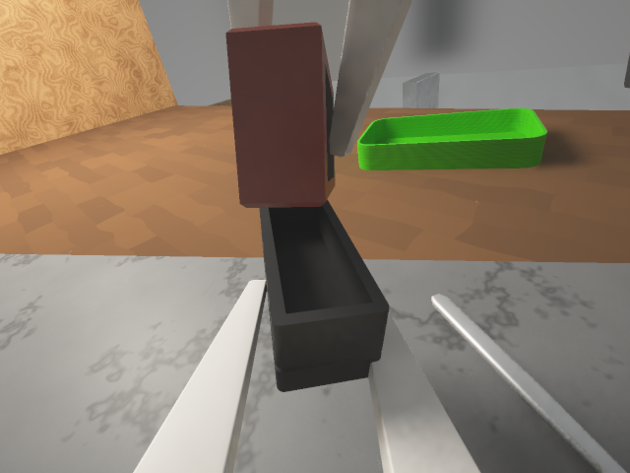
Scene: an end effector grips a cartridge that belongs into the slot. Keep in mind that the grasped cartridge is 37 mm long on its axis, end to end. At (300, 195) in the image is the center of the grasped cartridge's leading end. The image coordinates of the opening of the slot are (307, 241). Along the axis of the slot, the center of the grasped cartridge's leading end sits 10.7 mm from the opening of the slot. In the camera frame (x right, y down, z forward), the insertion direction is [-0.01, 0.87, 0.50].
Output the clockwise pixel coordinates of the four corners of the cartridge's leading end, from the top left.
(246, 208), (289, 189), (332, 188), (321, 206)
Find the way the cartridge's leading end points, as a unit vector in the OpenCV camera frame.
[0.03, 0.98, 0.22]
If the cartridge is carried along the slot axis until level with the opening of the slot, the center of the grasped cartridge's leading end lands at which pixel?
(301, 225)
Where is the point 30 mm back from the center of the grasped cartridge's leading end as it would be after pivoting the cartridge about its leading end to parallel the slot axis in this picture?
(299, 92)
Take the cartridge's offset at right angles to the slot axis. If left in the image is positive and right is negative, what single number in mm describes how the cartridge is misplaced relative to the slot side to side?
+2 mm
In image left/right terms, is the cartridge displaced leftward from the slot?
Yes
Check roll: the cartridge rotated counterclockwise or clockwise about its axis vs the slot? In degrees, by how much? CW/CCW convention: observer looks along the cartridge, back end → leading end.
clockwise, 17 degrees
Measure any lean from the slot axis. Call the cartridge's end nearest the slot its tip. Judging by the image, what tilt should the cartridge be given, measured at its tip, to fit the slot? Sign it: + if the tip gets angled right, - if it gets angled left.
-2°
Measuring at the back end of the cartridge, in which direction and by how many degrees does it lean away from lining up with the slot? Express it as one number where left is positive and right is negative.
+2°
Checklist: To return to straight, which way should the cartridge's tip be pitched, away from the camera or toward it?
The tip should be pitched 17° away from the camera.
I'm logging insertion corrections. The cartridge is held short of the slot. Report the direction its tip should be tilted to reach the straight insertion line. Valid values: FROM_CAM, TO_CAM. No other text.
FROM_CAM
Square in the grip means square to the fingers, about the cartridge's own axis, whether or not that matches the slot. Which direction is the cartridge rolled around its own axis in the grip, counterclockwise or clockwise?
counterclockwise
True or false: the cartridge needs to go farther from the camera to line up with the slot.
False
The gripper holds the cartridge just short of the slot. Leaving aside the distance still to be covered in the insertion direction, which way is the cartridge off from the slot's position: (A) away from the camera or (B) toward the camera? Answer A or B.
A
